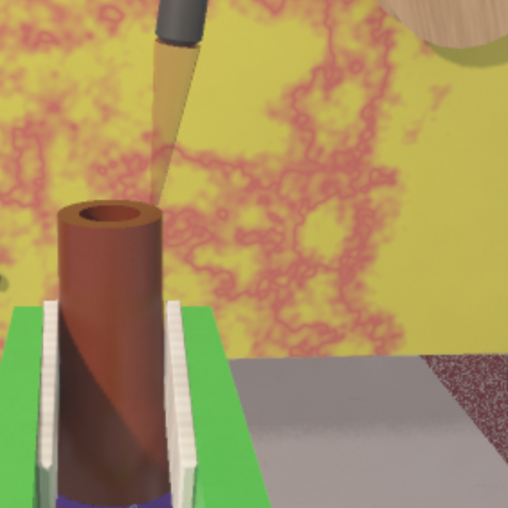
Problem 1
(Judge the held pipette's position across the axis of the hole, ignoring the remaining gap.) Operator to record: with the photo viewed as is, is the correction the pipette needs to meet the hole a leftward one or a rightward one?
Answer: Leftward
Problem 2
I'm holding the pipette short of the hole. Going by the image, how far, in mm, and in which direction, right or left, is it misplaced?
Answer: 7 mm, right
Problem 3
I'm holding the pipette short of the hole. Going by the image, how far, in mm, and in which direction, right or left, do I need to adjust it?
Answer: 7 mm, left
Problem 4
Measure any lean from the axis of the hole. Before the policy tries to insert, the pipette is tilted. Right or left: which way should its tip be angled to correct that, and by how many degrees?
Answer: Right, 8.3 degrees
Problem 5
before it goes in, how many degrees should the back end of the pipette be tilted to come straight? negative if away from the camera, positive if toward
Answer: -4.1°
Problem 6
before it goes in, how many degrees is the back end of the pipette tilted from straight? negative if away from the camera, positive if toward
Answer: +4.1°
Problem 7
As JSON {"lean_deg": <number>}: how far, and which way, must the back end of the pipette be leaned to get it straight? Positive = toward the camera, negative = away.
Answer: {"lean_deg": -4.1}
